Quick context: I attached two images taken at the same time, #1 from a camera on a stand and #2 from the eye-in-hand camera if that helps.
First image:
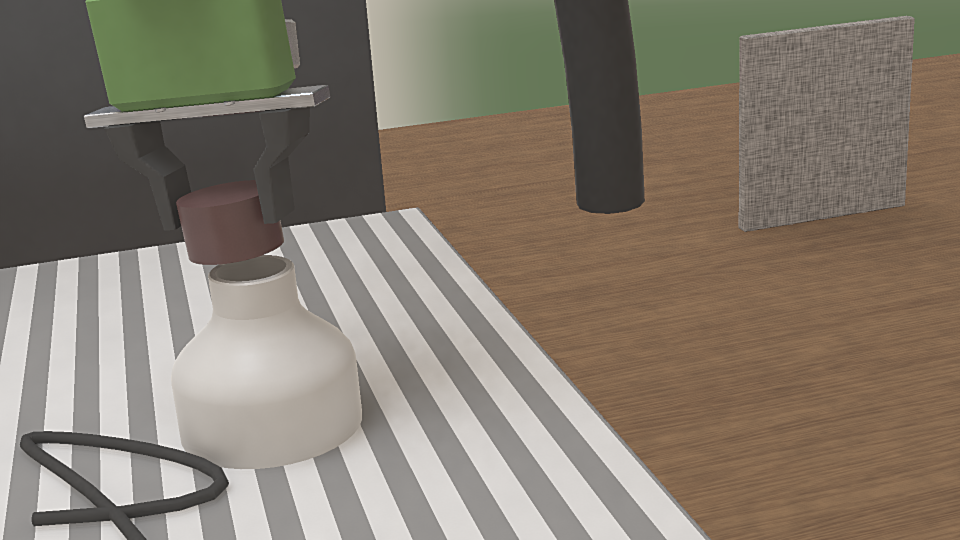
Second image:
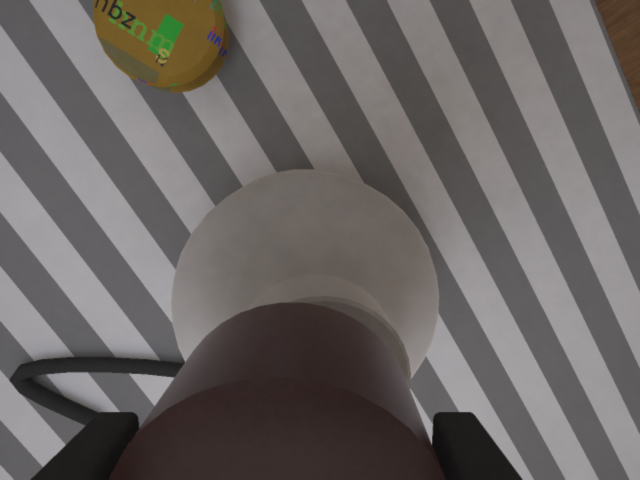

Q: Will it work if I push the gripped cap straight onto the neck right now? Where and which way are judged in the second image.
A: Not yet. Tilt the gripped cap's tail end 5° right, pivoting on its leading end. Move the gripped cap 5.9 mm right and 0.6 mm away from the camera. Then slide it straight on.
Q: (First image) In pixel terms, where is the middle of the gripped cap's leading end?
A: [236, 249]
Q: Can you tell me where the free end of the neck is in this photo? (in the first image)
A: [251, 268]
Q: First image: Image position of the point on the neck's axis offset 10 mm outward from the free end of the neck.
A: [248, 248]
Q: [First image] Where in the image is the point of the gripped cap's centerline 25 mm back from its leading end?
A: [225, 197]
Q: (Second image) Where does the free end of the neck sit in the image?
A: [320, 386]
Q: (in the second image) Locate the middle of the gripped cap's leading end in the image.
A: [293, 414]
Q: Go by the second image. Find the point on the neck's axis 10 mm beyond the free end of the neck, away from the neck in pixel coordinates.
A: [324, 415]
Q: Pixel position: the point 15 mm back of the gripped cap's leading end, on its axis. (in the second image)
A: [286, 472]
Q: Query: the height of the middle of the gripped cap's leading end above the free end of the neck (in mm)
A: 9.4 mm
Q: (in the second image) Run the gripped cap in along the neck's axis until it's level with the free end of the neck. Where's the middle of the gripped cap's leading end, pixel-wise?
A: [292, 387]
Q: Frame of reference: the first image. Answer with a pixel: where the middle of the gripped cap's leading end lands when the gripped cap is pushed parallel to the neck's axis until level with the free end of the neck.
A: [239, 268]
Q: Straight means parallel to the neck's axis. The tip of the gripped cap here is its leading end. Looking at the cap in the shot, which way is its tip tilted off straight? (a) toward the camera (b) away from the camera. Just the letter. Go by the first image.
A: a
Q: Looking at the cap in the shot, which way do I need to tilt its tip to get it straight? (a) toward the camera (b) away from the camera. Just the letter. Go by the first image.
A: b
